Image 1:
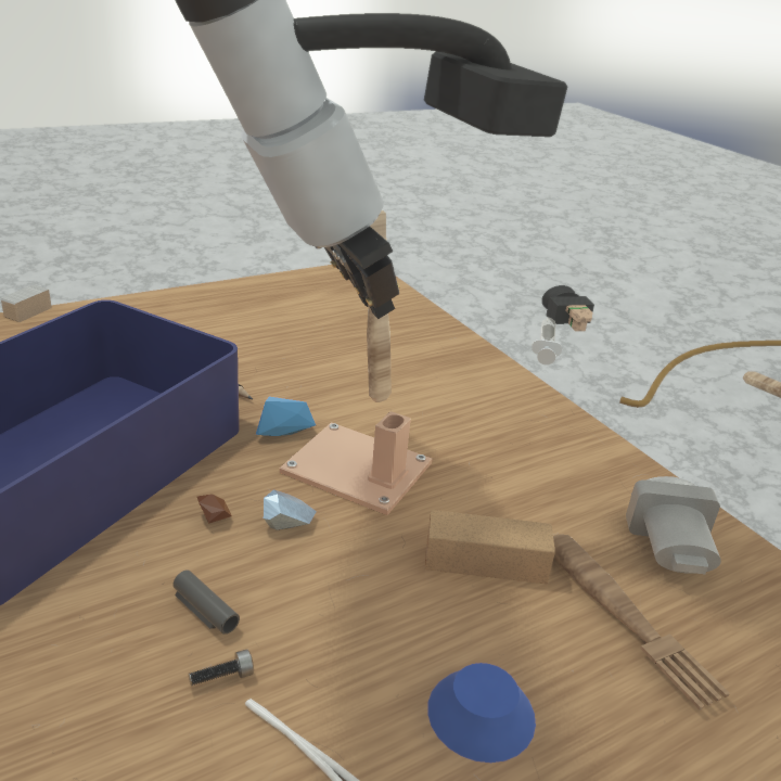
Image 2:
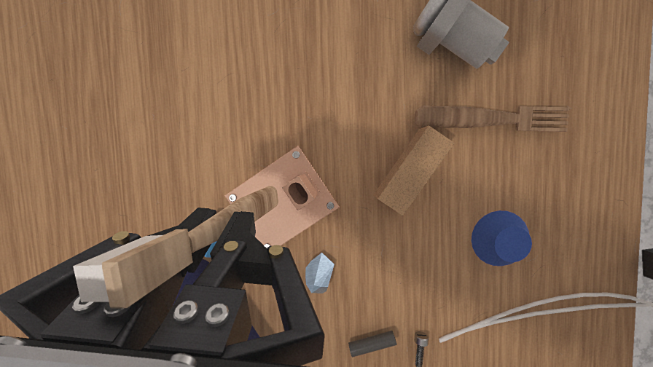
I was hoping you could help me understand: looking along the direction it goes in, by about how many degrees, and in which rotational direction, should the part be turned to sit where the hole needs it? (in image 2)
29° counterclockwise
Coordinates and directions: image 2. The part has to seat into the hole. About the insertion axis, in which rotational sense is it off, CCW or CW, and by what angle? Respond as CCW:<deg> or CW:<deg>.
CW:29
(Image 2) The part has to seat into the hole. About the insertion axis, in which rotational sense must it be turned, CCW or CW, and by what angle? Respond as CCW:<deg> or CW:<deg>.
CCW:29
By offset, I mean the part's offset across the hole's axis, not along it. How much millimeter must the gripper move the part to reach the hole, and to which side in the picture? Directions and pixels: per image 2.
15.3 mm to the right
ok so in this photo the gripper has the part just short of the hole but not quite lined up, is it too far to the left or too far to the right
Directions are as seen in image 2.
too far to the left
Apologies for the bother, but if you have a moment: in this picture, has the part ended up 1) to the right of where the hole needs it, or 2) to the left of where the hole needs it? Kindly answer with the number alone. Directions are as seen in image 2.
2
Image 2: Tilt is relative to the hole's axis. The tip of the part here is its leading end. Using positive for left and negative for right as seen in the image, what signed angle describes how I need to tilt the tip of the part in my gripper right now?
6°
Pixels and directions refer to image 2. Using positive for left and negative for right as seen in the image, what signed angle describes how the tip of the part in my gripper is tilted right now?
-6°
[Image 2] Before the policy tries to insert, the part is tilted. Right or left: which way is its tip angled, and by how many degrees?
Right, 6 degrees
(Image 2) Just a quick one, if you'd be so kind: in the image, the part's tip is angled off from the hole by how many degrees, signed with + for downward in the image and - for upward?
-3°
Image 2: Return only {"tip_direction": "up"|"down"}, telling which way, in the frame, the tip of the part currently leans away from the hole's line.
{"tip_direction": "up"}
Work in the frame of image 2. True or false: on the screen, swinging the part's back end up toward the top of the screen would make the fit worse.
False
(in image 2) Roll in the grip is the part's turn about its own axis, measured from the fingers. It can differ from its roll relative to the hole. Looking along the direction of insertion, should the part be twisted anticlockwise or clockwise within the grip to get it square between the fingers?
clockwise
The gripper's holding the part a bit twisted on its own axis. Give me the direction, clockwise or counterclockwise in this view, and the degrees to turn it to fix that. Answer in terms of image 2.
Clockwise, 10°
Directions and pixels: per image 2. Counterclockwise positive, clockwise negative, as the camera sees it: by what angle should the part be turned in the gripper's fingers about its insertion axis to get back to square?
-10°
